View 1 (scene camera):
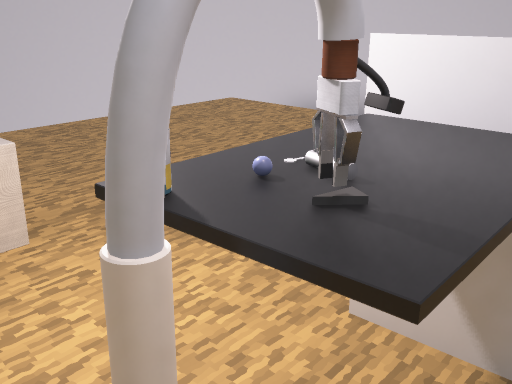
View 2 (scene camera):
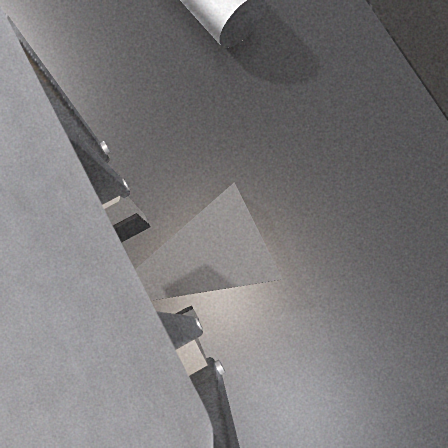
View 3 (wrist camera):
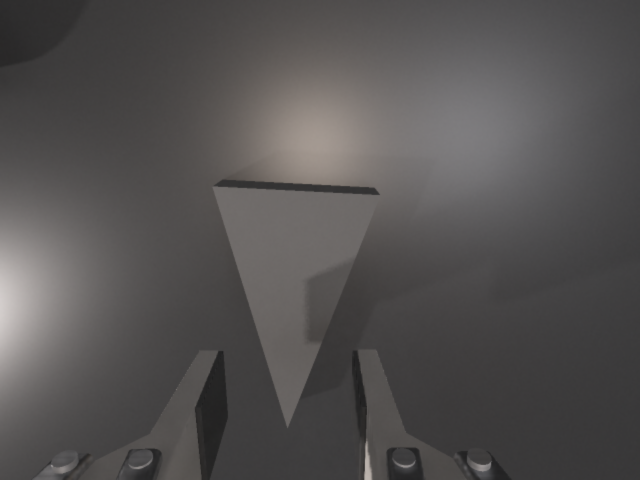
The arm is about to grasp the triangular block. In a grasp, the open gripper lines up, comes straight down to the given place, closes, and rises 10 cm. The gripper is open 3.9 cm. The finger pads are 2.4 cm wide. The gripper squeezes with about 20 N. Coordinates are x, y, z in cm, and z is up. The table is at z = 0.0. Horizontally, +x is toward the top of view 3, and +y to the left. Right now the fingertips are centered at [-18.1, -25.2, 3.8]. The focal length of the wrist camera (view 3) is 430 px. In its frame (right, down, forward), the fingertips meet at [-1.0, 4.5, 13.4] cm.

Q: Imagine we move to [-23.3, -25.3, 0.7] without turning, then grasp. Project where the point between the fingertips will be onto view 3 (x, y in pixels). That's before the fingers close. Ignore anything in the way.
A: [300, 447]

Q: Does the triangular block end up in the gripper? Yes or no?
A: No

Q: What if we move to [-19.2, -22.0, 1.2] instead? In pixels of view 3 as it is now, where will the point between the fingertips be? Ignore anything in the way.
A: [208, 367]

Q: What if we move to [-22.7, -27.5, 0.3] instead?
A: [351, 427]

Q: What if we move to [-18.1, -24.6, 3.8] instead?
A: [269, 384]

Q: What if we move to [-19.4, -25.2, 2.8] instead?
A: [291, 398]
